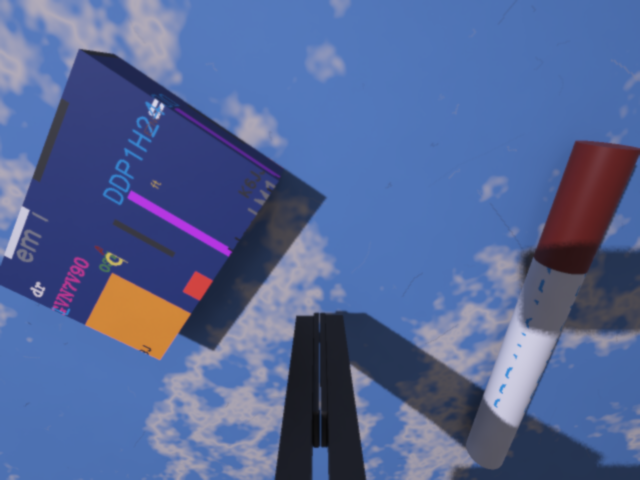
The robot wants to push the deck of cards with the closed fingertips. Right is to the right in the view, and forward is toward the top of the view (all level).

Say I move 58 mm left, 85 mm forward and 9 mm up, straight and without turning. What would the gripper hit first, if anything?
The deck of cards
